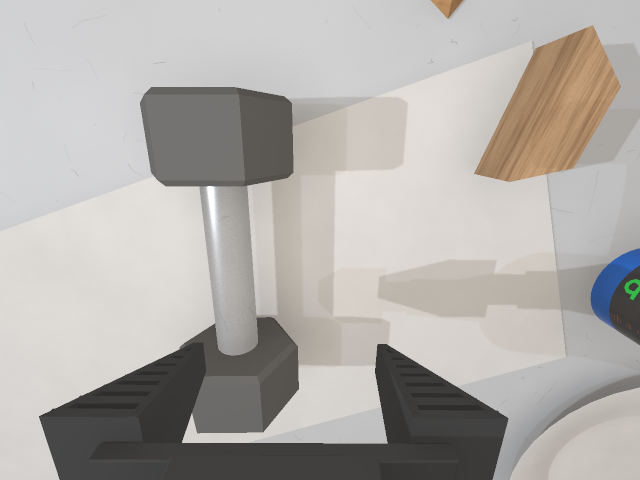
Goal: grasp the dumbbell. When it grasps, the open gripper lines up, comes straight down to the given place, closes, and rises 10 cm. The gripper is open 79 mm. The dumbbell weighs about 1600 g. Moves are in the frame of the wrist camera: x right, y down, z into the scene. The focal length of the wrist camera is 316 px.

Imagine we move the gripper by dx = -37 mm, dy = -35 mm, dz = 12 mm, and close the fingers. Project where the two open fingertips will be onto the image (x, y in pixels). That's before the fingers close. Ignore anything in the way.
[139, 278] and [298, 280]

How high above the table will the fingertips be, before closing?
53 mm

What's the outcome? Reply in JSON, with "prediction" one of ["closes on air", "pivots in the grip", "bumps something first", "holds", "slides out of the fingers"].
{"prediction": "closes on air"}

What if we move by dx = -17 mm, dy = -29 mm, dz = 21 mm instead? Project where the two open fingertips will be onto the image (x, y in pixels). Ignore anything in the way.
[186, 286] and [336, 287]

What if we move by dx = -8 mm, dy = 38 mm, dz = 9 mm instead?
[196, 427] and [357, 428]

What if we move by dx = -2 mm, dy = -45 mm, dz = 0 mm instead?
[200, 259] and [372, 261]
